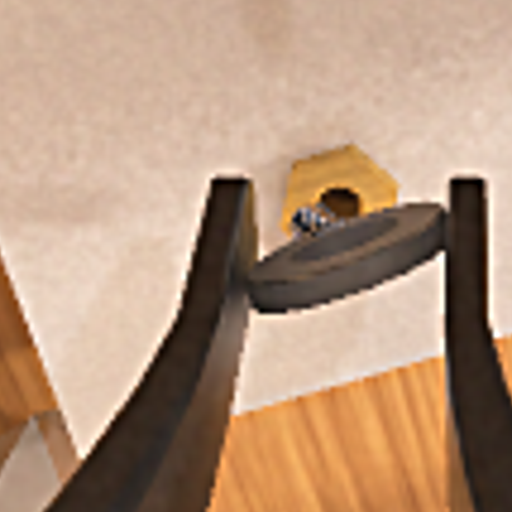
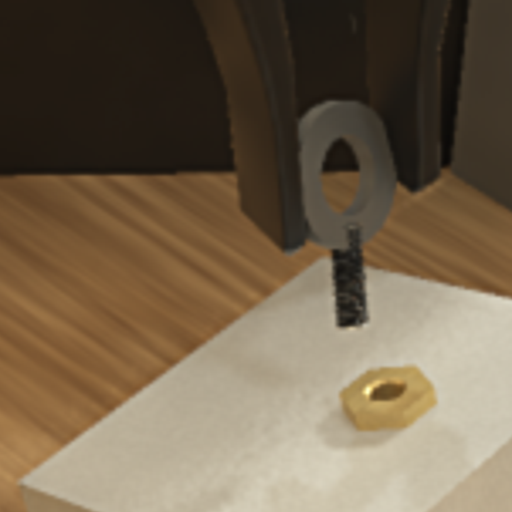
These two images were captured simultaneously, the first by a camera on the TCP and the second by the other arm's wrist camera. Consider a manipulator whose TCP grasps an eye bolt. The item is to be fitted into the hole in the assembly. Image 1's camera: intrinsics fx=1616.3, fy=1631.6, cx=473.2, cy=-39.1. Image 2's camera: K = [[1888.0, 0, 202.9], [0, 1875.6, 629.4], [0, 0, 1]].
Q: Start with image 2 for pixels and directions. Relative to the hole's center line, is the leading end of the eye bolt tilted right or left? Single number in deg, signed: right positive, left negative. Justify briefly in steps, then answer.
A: Leading end at [352, 326]
20 mm back along its center line: [338, 149]
If it were straight, that would be at [320, 168]
The difference has a component of 21.7 px right
At about 9.12 px/mm, that's 21.7 / 9.12 = 2.4 mm
Its tail end leans asin(2.4 / 20) = 7° that way, so its leading end points left
=> -7
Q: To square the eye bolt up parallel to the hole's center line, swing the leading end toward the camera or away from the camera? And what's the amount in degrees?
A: 19° away
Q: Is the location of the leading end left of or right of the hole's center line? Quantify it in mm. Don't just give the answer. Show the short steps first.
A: Leading end at [352, 326], hole at [386, 389]
Gap along the axis ≈ 8.8 mm
Pushed straight in, it lands at [365, 390]
Its miss has a component of 19.9 px left
Scale that way ≈ 8.54 px/mm
Offset = 19.9 / 8.54 = 2.3 mm
=> 2.3 mm left
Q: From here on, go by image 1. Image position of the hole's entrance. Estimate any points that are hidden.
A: [338, 210]
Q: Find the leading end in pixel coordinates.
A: [311, 226]
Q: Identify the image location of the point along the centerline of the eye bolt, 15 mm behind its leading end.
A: [343, 251]
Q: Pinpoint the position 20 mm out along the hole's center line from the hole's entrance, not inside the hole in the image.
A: [320, 300]
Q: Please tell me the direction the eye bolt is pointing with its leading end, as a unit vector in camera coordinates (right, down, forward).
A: [-0.26, 0.03, 0.96]
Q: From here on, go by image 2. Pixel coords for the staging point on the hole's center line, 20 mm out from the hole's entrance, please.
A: [356, 239]
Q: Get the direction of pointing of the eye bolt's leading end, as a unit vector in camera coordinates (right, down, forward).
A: [0.10, 0.94, 0.32]
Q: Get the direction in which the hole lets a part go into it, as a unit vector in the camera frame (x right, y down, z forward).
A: [0.22, 0.77, 0.60]
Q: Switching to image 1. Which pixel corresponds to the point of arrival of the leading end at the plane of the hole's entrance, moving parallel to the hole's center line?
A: [320, 191]
